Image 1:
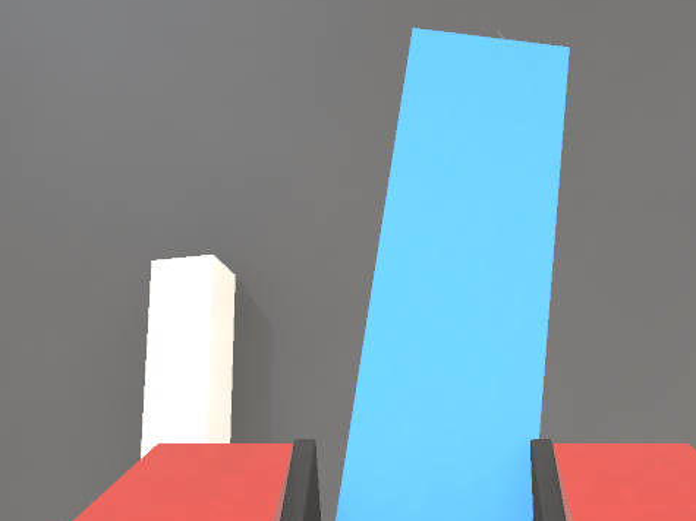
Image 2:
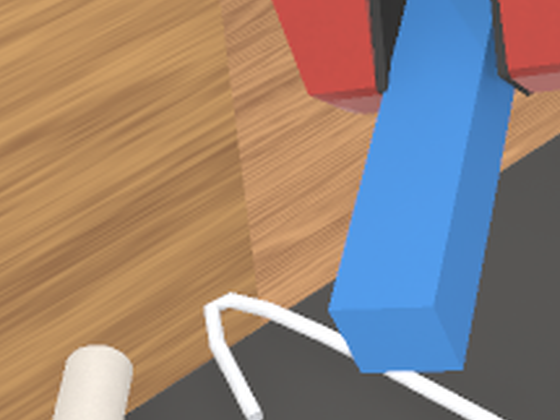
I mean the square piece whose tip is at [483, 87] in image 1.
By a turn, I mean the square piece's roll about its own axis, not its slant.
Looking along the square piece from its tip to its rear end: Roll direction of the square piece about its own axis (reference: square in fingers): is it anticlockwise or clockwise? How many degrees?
Anticlockwise, 2 degrees
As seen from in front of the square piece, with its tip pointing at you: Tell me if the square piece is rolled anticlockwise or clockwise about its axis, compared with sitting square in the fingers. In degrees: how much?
Anticlockwise, 2 degrees
